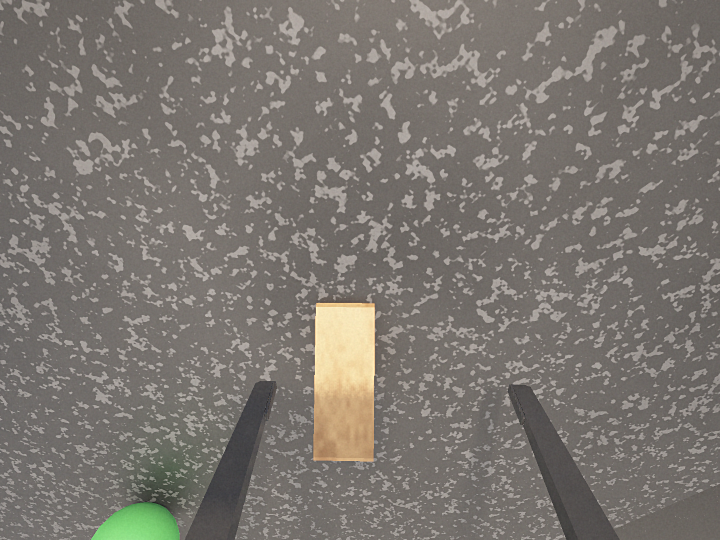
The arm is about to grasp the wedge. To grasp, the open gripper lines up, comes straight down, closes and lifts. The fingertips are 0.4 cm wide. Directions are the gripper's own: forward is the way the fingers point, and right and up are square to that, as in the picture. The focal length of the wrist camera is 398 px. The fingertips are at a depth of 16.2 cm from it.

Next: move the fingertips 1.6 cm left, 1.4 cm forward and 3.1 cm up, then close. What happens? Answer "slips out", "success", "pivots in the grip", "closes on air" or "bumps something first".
closes on air

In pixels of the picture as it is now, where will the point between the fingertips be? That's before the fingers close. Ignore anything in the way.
[353, 302]
